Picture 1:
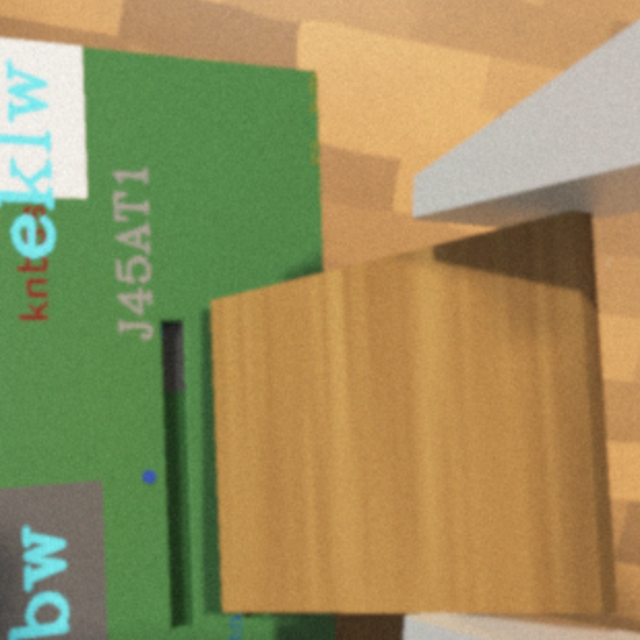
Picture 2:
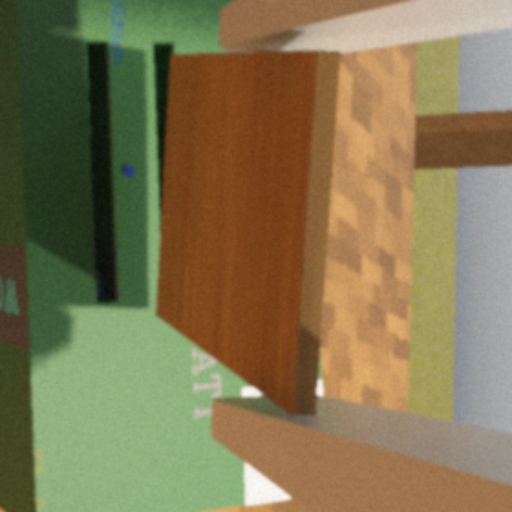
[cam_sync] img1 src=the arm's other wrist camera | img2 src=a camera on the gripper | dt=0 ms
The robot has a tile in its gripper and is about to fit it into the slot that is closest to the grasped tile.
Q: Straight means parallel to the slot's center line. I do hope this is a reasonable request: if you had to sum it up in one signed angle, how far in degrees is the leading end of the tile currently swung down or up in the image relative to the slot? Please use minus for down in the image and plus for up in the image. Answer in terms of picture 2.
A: +6°
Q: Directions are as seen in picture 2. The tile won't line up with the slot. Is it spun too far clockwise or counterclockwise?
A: It's spun 4° too far clockwise.
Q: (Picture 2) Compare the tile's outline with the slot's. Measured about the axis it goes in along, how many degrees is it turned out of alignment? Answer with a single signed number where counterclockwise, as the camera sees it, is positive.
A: -4 degrees
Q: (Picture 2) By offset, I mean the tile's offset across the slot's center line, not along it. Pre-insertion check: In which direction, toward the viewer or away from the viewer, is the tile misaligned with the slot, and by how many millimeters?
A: Toward the viewer, 3.3 mm
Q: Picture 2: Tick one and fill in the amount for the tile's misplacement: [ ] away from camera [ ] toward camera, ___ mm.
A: Toward camera, 3.3 mm
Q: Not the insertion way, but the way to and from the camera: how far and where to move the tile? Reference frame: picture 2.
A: 3.3 mm farther from the camera
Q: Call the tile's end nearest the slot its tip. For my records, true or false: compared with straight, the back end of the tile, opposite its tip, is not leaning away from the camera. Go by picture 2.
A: True
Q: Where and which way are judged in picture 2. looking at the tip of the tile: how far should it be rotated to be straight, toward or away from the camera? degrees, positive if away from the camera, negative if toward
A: -9°
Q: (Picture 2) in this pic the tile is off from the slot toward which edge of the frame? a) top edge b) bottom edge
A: b
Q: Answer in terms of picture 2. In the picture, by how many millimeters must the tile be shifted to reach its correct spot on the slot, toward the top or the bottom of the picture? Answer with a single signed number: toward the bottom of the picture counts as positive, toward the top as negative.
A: -3.0 mm
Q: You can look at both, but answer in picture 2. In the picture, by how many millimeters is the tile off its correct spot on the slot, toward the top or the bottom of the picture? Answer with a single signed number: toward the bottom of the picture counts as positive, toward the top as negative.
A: +3.0 mm
